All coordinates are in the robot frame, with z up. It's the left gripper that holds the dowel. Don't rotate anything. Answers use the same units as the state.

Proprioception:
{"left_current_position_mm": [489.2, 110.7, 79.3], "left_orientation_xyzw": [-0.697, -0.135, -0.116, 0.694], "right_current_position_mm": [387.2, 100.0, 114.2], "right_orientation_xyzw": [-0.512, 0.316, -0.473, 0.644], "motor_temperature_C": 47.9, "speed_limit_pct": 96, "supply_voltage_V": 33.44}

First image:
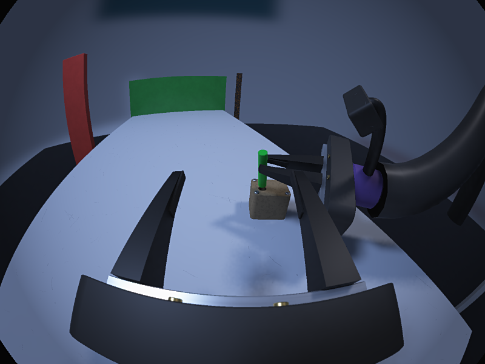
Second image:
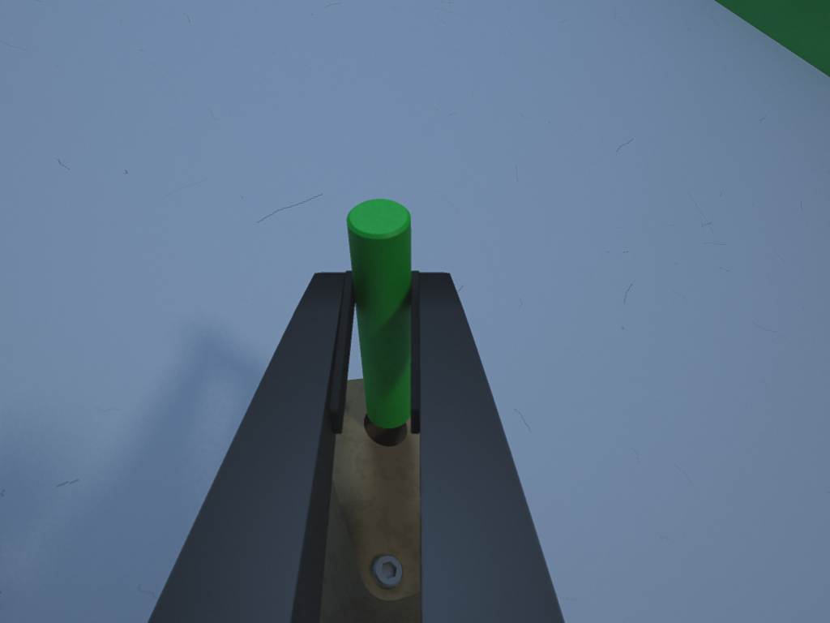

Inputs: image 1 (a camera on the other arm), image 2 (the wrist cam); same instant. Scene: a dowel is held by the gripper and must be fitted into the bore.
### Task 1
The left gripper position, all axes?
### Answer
[489.2, 110.7, 79.3]
